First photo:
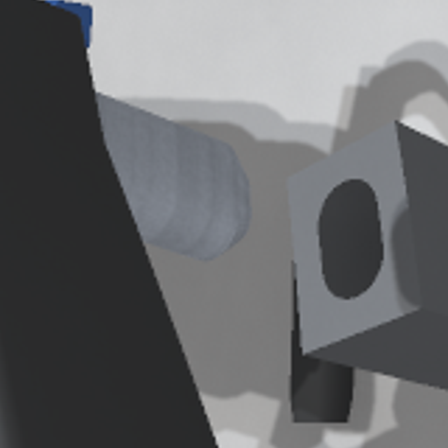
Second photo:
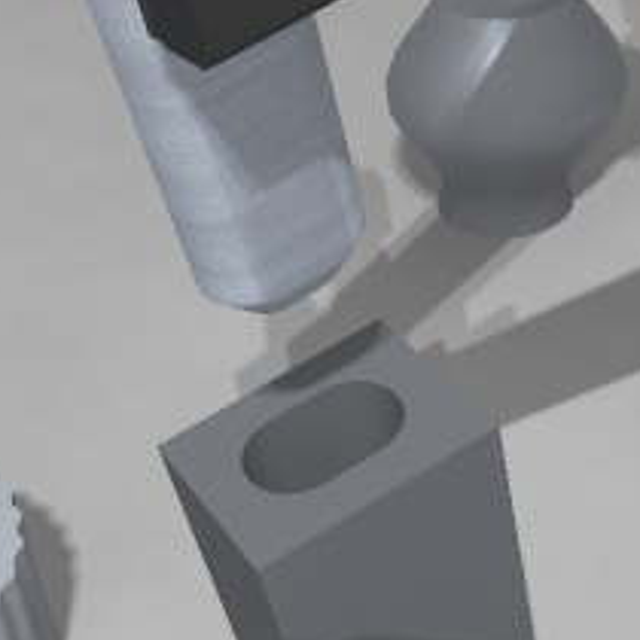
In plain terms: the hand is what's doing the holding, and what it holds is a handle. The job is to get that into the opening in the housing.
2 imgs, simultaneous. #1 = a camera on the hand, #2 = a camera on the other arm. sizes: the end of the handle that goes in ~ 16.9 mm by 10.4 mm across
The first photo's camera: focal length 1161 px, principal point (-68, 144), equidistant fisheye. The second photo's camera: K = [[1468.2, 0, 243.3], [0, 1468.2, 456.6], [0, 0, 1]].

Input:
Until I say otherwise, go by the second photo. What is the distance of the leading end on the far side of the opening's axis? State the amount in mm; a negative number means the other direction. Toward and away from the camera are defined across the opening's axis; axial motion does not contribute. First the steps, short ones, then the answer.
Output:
The second photo: leading end at (290, 278), opening at (322, 436)
The first photo: leading end at (235, 209), opening at (349, 238)
Let g be the gap along the axis, d the offset away from the second photo's camera, and s the offset to the right in the second photo
s ≈ 1.2 mm
In the second photo it looks 14.9 mm out along the axis: 0.71 g + 0.7 d = 14.9
In the first photo it looks 15.9 mm out along the axis: 0.69 g - 0.7 d - 0.18 s = 15.9
Solving: g = 22.2 mm, d = -1.2 mm
Final answer: -1.2
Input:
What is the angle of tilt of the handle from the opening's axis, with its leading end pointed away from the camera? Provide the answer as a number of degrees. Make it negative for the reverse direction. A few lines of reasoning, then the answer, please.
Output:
Leading end at (290, 278)
20 mm back along its center line: (236, 107)
If it were straight, that would be at (239, 97)
The difference has a component of 7.7 px toward the camera
At about 6.4 px/mm, that's 7.7 / 6.4 = 1.2 mm
Its rear end leans asin(1.2 / 20) = 3° that way, so its leading end points away from the camera
Final answer: +3
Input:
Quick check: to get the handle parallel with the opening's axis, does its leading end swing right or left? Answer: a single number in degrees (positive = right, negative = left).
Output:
-1
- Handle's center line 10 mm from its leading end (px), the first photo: (177, 188)
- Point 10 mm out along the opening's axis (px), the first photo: (303, 221)
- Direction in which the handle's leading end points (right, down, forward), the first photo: [0.88, 0.30, 0.37]
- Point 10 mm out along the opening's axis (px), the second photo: (302, 367)
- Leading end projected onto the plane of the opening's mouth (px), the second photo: (336, 440)
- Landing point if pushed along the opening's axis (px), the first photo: (342, 246)
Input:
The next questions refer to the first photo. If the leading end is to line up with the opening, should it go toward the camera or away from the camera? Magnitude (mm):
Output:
0.8 mm toward
